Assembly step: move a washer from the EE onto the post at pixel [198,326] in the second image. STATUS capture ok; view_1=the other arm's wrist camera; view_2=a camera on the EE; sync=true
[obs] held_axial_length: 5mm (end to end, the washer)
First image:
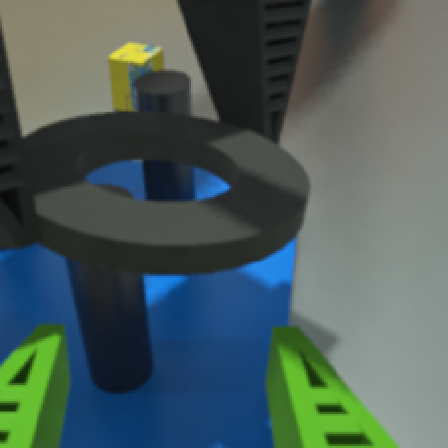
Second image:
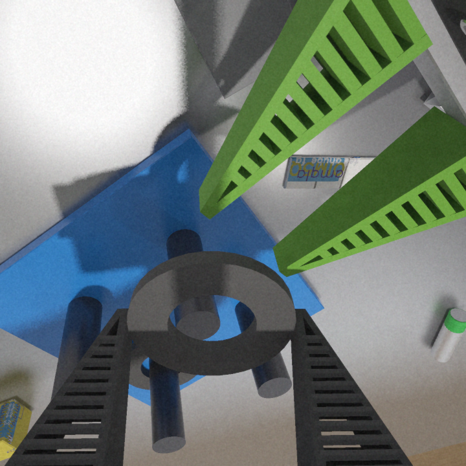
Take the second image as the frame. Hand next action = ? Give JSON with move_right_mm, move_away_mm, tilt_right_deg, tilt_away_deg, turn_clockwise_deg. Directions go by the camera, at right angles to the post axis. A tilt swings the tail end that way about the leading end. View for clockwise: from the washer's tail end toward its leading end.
{"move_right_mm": -5.6, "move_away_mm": 24.1, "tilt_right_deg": 10, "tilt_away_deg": 2, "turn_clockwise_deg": 0}
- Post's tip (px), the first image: (95, 205)
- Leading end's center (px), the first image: (157, 192)
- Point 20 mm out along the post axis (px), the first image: (81, 122)
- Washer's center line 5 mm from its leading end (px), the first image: (158, 166)
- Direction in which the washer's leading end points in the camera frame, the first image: [-0.08, 0.87, 0.49]
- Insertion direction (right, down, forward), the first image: [0.05, 0.81, 0.59]
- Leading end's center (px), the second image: (212, 313)
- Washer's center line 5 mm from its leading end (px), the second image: (212, 325)
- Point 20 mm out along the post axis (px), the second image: (206, 371)
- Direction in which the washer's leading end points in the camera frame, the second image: [-0.03, -0.59, 0.81]
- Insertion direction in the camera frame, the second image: [-0.20, -0.58, 0.79]
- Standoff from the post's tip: 16 mm
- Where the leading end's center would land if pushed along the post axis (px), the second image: (204, 279)
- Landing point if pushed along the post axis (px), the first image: (163, 260)
